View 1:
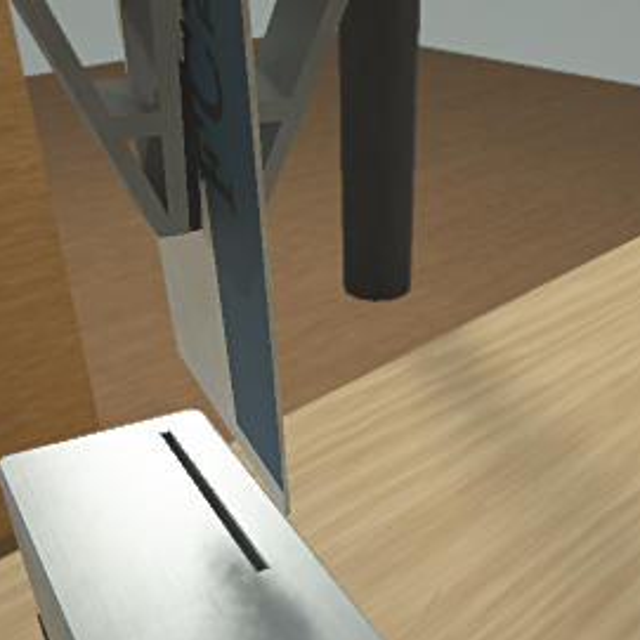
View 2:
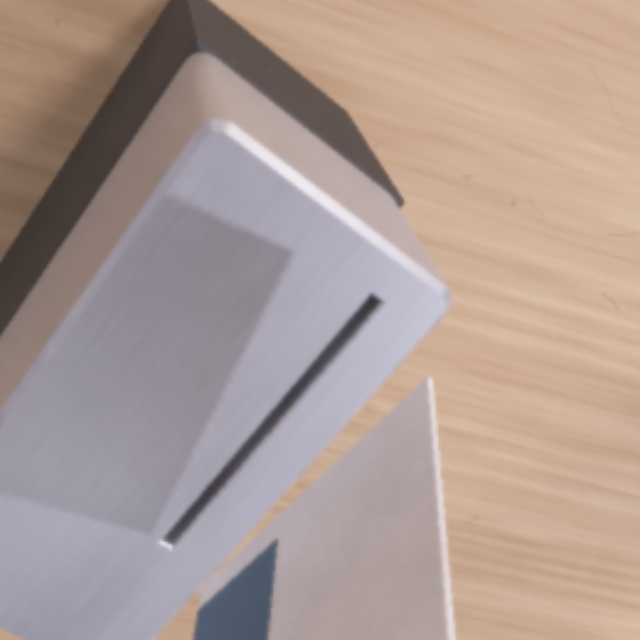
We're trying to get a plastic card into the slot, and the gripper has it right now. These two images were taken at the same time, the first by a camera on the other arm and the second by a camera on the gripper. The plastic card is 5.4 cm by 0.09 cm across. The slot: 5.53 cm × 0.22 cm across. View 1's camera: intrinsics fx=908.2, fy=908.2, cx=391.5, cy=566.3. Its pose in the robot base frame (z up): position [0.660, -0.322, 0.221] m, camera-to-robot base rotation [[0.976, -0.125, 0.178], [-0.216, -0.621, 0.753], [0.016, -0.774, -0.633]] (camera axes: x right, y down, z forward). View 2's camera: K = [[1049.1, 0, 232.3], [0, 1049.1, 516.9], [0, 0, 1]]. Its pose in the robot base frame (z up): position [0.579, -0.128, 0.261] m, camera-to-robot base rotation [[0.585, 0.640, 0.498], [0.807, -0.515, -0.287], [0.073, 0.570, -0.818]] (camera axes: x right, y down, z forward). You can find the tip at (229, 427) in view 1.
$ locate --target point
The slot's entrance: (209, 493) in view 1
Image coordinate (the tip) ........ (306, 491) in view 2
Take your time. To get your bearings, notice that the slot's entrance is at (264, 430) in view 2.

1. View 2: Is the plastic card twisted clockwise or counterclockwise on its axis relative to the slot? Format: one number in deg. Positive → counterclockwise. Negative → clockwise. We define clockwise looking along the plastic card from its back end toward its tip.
0
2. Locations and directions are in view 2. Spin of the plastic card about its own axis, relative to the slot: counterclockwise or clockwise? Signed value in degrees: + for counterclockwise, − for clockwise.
0
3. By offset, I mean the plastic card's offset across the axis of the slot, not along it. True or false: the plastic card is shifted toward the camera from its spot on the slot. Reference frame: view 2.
False
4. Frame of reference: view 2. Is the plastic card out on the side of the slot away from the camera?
Yes
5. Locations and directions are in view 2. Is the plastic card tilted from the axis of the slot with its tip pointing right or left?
right
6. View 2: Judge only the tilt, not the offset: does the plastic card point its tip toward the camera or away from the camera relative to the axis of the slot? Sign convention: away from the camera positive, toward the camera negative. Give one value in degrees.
-3
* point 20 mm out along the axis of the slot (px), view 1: (197, 407)
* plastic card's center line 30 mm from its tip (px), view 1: (211, 296)
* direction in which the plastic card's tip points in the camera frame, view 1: [-0.03, 0.64, 0.77]
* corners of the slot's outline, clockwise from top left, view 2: (370, 296), (380, 304), (172, 546), (162, 540)
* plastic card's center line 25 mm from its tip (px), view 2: (298, 606)
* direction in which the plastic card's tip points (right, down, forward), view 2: [0.10, -0.64, 0.76]
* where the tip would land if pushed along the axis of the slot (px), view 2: (295, 446)
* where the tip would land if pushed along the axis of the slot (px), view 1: (236, 484)
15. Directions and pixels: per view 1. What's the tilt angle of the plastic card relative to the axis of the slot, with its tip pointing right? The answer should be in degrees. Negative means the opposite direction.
1
